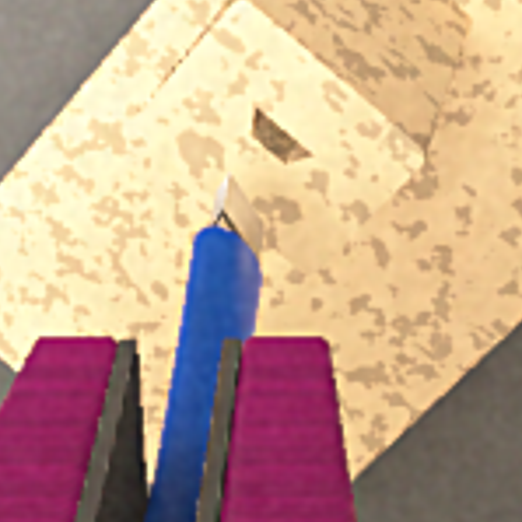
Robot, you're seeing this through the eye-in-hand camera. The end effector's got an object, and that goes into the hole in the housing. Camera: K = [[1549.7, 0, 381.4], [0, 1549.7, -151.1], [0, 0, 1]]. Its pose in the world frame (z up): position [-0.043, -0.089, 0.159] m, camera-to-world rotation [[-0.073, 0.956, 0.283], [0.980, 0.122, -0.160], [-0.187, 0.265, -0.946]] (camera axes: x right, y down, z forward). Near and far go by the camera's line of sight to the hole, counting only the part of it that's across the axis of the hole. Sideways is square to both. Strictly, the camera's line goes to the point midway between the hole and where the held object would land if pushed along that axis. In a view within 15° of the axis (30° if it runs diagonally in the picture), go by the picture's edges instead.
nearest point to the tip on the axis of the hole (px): [248, 188]
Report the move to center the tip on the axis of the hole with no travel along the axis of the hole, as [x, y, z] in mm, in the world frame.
[-1.2, 0.8, 0.0]
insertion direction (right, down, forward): [0.19, -0.27, 0.95]
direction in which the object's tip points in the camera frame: [0.00, -0.34, 0.94]
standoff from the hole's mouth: 7.8 mm
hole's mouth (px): [276, 140]
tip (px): [237, 202]
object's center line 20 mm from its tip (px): [207, 389]
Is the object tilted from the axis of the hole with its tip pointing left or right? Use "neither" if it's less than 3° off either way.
left
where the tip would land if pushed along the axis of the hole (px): [265, 153]
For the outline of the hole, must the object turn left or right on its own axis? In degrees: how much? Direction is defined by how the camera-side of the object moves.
22.4° left
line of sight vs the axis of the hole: 30.0°
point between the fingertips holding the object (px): [190, 509]
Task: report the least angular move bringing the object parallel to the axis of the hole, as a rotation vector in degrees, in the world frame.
[11, -4, 0]
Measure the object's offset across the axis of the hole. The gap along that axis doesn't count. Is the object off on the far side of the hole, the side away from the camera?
Yes
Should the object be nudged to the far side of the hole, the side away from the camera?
No
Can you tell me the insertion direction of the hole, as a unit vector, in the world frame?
[0.00, 0.00, -1.00]
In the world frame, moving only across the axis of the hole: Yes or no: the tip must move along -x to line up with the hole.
yes
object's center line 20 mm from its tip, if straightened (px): [144, 364]
